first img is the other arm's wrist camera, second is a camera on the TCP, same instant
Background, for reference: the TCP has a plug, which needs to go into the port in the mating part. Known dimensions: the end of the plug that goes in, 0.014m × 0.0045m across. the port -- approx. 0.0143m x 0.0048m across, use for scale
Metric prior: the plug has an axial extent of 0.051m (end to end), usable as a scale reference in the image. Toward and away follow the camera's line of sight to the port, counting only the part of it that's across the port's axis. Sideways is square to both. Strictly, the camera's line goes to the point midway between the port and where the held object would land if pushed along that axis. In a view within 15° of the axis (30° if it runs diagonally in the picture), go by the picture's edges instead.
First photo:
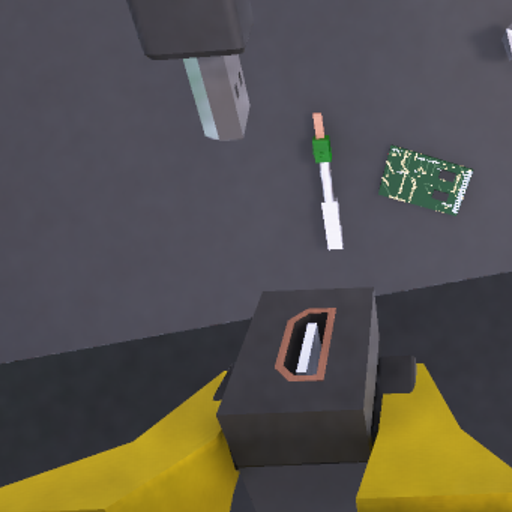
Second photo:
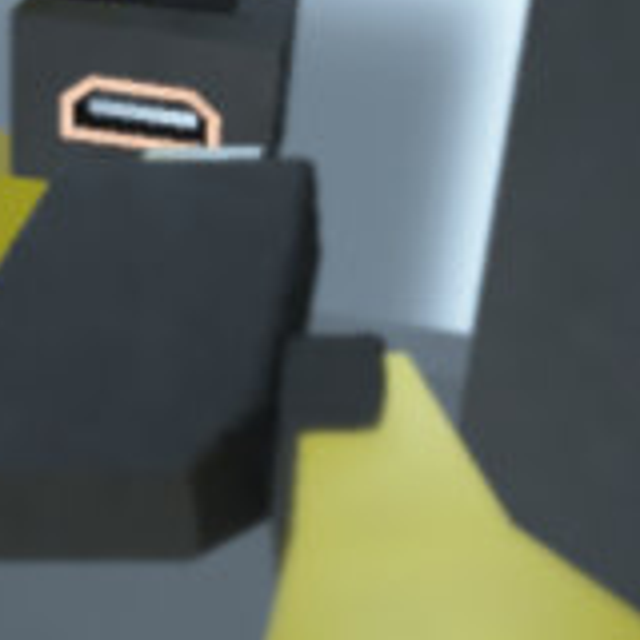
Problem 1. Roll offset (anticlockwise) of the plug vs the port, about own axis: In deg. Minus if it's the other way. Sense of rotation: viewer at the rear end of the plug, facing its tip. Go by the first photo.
10

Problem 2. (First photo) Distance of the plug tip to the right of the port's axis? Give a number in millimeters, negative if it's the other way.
-3.0

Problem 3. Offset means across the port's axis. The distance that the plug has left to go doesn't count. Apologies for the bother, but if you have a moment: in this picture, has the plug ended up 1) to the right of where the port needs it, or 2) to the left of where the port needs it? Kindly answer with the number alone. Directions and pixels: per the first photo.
2

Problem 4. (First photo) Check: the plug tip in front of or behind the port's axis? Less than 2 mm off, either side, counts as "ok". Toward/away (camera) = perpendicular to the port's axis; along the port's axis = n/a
Behind

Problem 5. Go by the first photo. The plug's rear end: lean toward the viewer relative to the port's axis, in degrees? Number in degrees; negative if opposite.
0
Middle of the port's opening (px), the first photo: [306, 342]
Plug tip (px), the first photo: [229, 123]
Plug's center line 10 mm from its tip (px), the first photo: [204, 30]
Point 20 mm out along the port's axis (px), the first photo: [276, 210]
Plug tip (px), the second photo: [208, 170]
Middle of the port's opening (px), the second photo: [141, 115]
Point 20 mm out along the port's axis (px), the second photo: [100, 190]
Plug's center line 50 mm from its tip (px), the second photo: [78, 509]
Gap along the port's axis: 26.8 mm
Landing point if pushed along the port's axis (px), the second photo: [246, 71]
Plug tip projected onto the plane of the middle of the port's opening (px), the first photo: [275, 302]

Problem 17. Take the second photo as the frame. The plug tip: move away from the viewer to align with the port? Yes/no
Yes
